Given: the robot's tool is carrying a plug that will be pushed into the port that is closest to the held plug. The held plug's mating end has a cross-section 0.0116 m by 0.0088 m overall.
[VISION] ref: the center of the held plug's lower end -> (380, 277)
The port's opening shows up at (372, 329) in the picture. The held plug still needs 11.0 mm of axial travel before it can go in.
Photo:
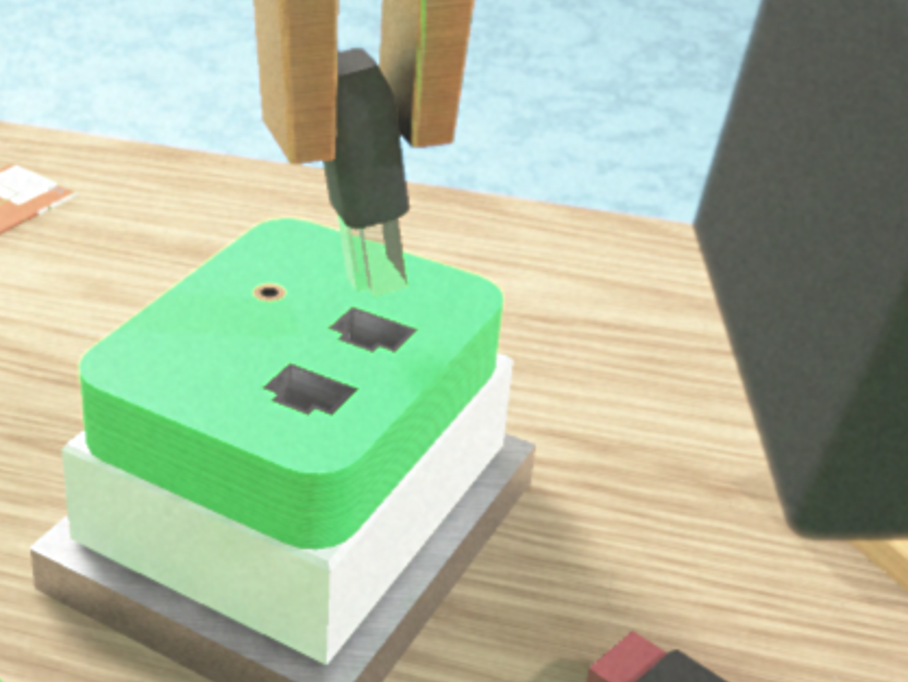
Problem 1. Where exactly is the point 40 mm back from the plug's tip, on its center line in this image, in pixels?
(349, 79)
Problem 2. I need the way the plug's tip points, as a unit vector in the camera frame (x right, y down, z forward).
[0.17, 0.84, 0.52]
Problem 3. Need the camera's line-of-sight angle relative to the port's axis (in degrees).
56°
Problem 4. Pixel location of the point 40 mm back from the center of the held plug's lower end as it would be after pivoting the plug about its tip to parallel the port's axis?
(392, 74)
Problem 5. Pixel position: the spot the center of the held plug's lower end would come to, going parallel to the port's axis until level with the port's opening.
(377, 327)
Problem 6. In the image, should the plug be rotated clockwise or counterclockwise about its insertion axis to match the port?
counterclockwise
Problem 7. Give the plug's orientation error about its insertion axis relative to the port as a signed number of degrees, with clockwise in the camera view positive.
41°
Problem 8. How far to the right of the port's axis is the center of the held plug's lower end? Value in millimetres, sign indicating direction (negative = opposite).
0.8
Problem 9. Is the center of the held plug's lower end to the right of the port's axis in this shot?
yes
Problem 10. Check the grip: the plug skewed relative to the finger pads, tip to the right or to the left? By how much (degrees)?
right, 9°
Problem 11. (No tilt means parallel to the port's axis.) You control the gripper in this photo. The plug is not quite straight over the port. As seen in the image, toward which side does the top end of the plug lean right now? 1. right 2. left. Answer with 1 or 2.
2
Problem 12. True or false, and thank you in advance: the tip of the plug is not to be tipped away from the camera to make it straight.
True
